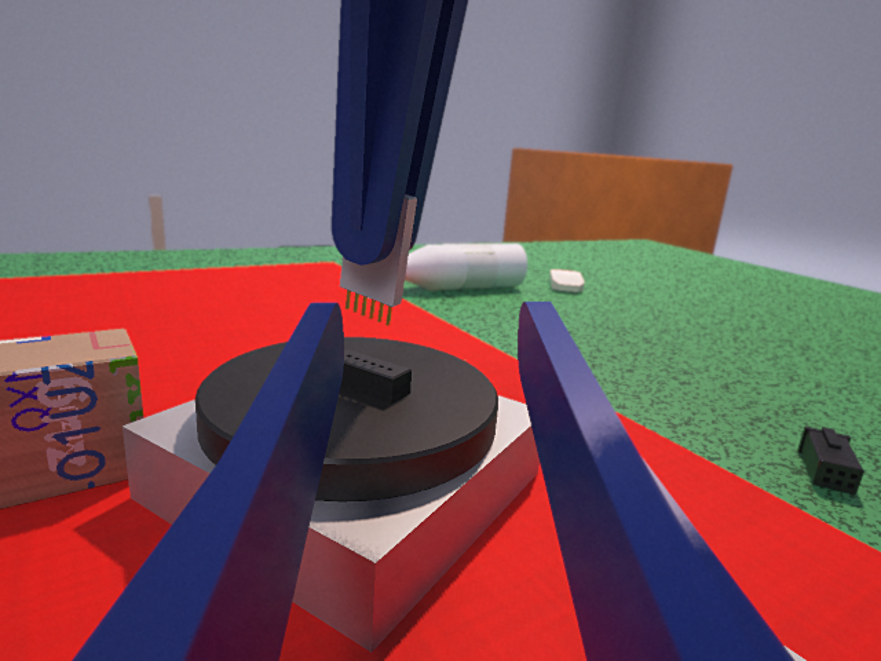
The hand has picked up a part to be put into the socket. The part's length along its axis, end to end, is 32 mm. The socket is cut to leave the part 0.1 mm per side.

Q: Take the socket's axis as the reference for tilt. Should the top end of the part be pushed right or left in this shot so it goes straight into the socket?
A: Left.
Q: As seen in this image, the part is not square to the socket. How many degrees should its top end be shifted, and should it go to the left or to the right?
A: 5.1 degrees, to the left
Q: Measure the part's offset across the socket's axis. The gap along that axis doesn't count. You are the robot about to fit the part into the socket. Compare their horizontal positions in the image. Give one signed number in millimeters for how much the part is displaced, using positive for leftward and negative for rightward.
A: +1 mm
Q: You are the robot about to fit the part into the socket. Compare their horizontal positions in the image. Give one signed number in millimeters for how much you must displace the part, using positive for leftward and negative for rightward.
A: -1 mm
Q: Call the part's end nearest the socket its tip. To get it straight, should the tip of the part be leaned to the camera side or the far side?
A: Lean it 5.0° to the camera side.
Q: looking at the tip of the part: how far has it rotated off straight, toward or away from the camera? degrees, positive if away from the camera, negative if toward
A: +5.0°
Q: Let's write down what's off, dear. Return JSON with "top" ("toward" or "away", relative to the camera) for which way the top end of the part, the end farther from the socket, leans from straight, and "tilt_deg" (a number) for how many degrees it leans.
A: {"top": "toward", "tilt_deg": 5.0}
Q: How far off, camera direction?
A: 6 mm too far from the camera.
